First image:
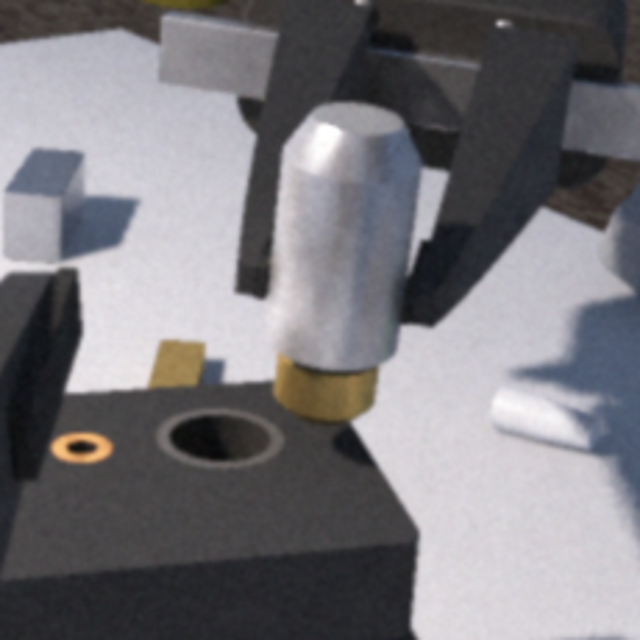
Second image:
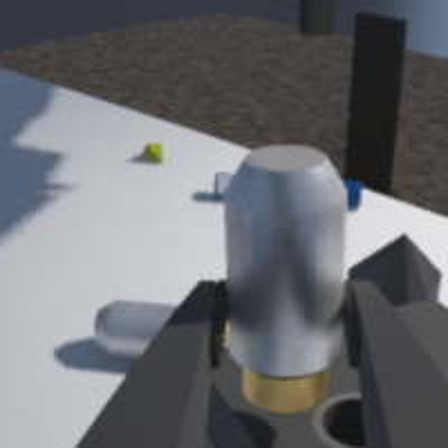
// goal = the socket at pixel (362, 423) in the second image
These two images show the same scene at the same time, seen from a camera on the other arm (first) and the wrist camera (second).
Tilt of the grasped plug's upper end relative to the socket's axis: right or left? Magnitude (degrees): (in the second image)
left, 3 degrees

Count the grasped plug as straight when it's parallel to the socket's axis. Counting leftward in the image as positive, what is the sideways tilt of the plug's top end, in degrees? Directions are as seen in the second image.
3°

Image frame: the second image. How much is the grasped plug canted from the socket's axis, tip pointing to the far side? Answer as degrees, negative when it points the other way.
-2

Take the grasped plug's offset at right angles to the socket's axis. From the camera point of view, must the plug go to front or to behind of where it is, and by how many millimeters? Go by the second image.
To behind, 3.5 mm

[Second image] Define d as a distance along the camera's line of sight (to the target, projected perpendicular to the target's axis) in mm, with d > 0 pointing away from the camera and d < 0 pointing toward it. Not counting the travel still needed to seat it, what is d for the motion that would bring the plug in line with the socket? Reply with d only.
3.5
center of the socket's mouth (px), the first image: (220, 437)
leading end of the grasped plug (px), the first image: (322, 407)
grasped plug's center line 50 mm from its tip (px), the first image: (354, 149)
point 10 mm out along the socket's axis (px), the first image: (222, 388)
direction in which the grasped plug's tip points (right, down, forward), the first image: [-0.11, 0.93, 0.34]
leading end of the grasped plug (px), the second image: (285, 397)
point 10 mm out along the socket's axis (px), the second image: (366, 388)
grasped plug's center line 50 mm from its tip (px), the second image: (285, 185)
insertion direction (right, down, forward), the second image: [-0.04, 0.90, 0.42]
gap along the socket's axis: 8.0 mm
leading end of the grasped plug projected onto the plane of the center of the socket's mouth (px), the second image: (283, 425)
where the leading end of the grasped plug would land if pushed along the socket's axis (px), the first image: (320, 447)

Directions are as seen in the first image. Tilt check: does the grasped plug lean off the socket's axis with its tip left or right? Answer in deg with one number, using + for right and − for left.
-2

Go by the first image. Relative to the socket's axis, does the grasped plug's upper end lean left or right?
right
